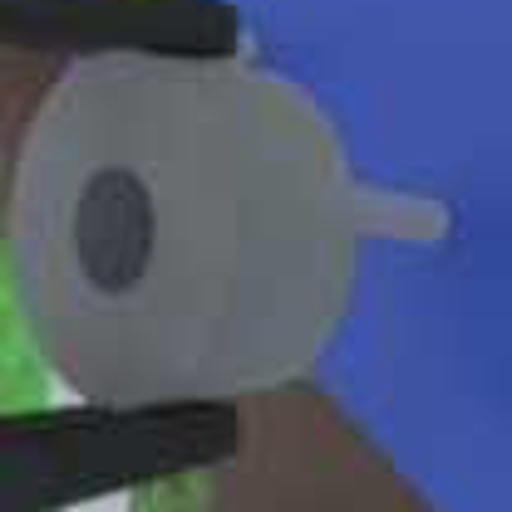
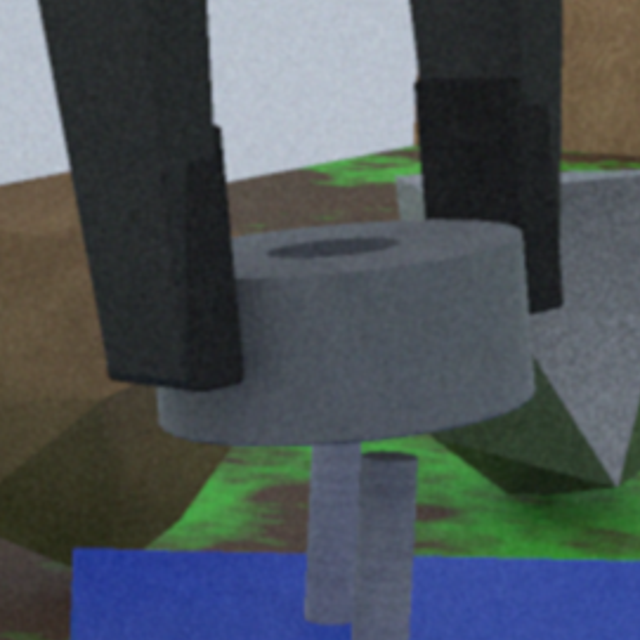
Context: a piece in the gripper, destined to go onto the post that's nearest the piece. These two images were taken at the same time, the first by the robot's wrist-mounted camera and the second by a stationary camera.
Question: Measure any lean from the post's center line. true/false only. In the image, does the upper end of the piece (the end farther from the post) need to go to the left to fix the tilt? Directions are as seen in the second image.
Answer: false

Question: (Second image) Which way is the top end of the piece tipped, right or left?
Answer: It's tipped left.

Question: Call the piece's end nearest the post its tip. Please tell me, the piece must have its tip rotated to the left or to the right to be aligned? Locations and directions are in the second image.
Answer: To the left.

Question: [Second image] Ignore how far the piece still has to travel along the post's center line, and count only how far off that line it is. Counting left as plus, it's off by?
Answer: 4.9 mm

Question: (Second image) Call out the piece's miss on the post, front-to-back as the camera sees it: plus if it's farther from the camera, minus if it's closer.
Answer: -3.0 mm
